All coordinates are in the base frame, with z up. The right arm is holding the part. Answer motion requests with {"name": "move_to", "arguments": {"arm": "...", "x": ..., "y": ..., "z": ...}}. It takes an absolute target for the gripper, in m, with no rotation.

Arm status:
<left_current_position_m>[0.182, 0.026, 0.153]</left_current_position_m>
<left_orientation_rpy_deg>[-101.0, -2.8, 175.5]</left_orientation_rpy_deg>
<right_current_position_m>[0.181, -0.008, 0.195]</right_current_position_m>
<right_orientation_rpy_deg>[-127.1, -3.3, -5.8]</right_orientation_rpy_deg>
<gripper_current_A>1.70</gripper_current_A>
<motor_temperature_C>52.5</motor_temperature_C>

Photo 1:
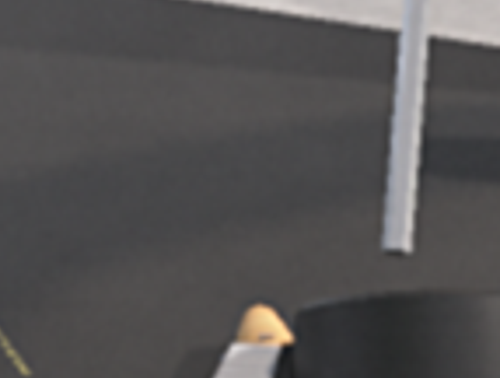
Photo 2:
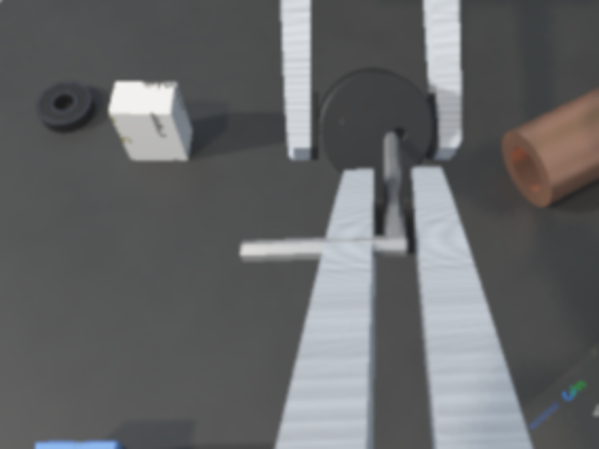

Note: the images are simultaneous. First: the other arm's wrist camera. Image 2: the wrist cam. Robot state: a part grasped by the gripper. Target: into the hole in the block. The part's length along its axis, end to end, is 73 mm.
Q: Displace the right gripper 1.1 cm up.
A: {"name": "move_to", "arguments": {"arm": "right", "x": 0.181, "y": -0.008, "z": 0.206}}
